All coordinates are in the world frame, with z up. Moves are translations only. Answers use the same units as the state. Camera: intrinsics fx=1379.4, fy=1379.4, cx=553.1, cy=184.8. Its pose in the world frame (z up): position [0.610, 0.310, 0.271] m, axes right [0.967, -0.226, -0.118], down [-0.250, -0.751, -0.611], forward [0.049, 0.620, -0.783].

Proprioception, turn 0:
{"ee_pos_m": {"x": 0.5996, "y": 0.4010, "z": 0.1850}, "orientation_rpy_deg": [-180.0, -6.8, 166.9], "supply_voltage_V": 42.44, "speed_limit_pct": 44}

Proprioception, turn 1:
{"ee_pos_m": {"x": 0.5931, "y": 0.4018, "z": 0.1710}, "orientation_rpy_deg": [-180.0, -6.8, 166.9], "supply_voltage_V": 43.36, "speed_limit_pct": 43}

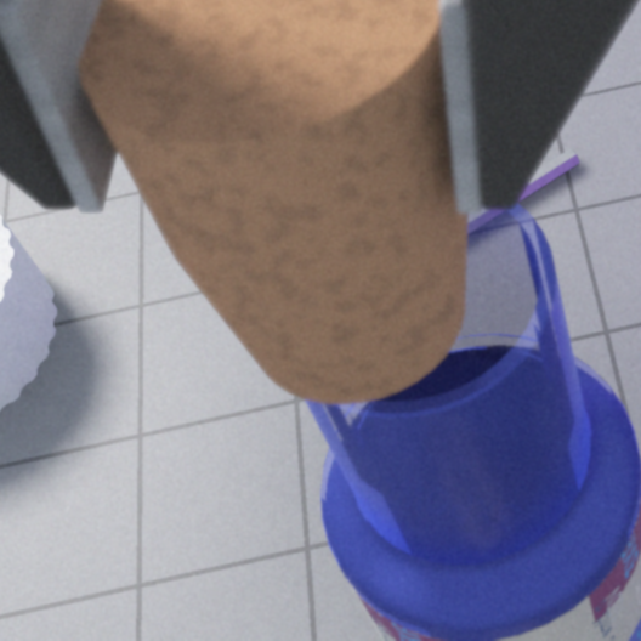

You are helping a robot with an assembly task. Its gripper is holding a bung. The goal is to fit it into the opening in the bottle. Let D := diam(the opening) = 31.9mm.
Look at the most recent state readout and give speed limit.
43%
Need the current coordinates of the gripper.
{"x": 0.5931, "y": 0.4018, "z": 0.1710}
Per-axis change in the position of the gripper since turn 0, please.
{"x": -0.0065, "y": 0.0008, "z": -0.0140}
